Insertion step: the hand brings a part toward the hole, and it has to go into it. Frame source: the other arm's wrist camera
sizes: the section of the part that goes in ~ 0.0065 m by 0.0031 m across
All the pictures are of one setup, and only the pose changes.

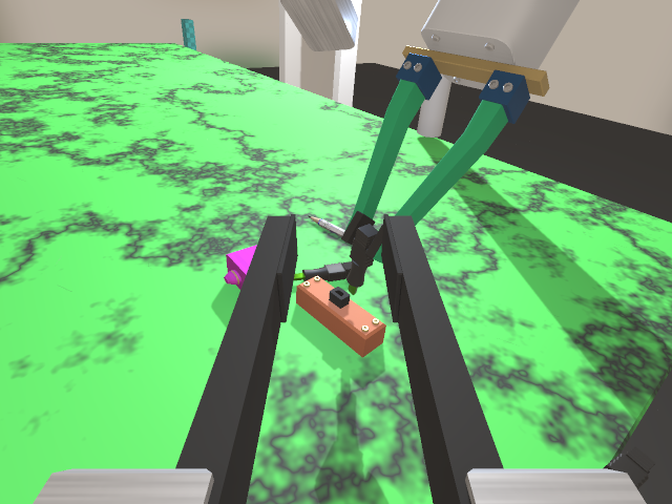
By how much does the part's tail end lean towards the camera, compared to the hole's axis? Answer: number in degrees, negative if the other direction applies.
7.7
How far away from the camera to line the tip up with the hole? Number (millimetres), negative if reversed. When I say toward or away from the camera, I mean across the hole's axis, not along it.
2.2
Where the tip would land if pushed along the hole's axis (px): (351, 296)
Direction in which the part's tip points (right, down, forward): [-0.16, 0.74, 0.66]

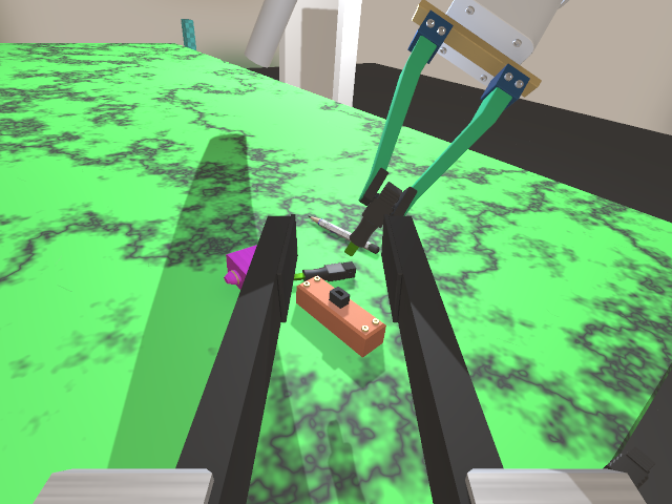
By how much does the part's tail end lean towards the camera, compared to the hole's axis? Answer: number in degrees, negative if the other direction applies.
1.8
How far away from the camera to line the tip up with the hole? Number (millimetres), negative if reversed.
-3.6
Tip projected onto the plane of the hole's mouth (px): (344, 290)
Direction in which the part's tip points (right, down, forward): [-0.48, 0.70, 0.53]

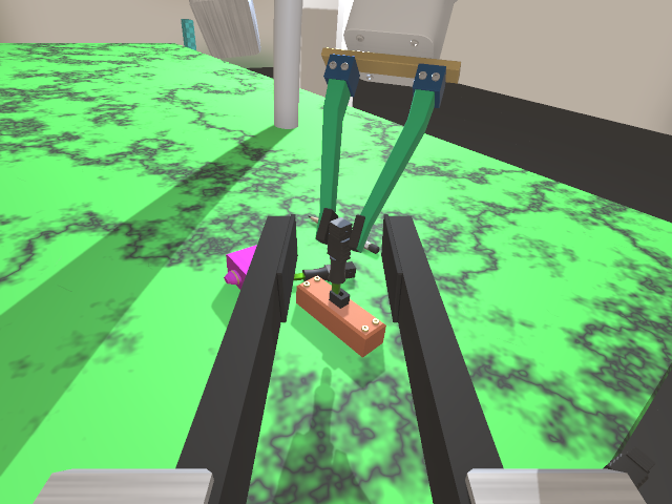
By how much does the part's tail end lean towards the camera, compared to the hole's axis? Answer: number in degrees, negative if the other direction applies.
0.6
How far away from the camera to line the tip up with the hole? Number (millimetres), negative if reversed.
3.1
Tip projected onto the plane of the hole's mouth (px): (335, 295)
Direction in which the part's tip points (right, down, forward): [-0.06, 0.83, 0.56]

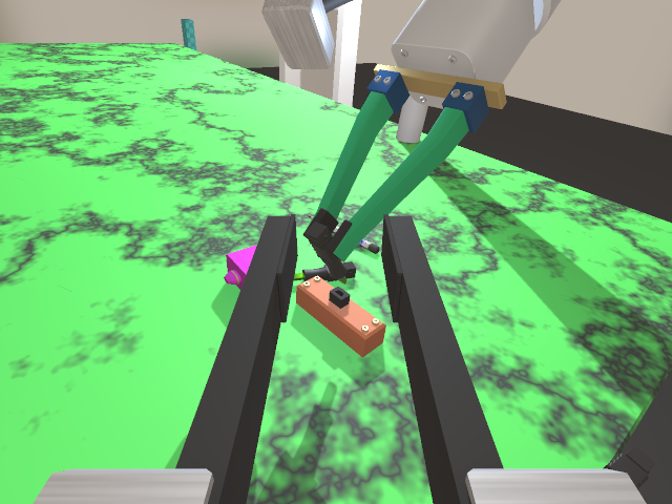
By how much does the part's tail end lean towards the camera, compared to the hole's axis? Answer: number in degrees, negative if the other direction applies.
19.7
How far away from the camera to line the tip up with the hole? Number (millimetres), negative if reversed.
1.2
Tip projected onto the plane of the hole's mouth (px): (342, 294)
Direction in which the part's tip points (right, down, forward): [0.30, 0.60, 0.74]

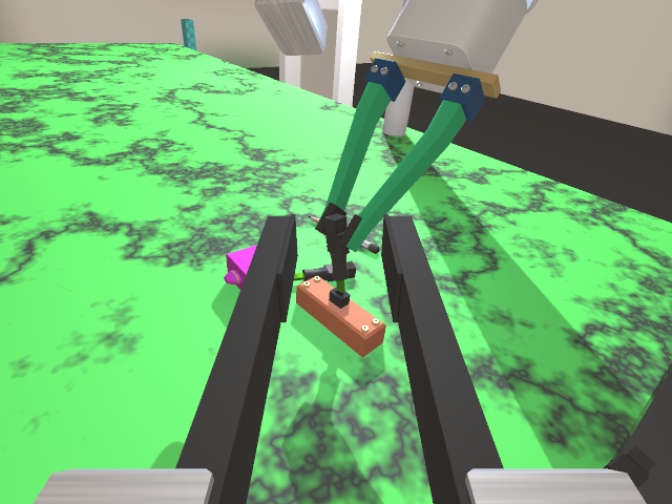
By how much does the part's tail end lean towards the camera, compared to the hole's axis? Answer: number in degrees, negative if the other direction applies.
-8.0
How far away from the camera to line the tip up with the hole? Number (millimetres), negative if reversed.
-1.1
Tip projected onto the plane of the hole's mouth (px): (341, 292)
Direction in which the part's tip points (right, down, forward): [0.07, 0.90, 0.42]

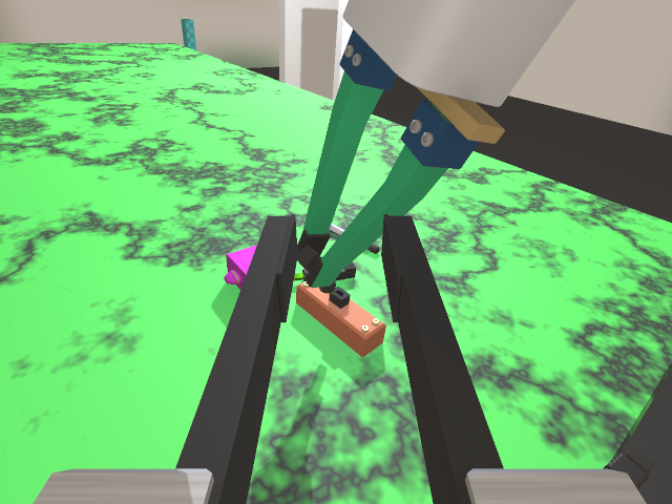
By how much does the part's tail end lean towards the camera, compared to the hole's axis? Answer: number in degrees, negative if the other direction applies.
28.9
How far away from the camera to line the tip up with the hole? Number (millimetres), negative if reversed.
1.9
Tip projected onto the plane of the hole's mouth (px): (331, 294)
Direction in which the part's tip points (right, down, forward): [0.25, 0.47, 0.85]

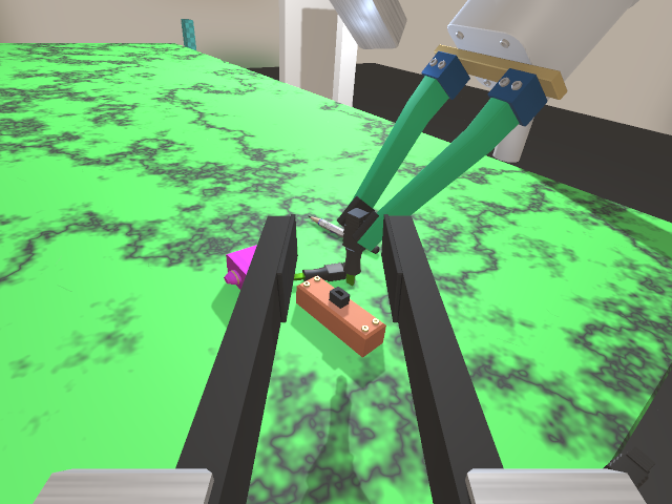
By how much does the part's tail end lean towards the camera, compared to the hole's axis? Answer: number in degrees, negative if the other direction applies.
0.4
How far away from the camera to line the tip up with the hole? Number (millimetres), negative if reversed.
-0.5
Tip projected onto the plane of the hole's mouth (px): (349, 293)
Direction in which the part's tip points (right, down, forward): [-0.07, 0.83, 0.55]

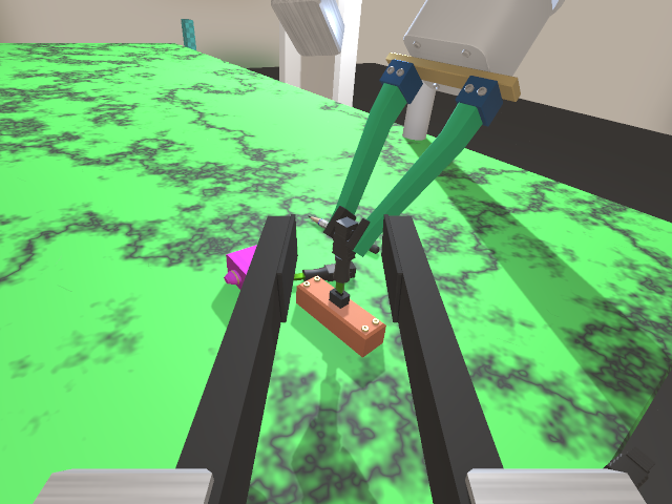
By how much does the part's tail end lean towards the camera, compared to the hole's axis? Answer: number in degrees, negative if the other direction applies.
0.0
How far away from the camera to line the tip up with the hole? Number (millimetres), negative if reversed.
0.0
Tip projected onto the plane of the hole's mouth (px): (339, 292)
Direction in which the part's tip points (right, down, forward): [-0.08, 0.83, 0.55]
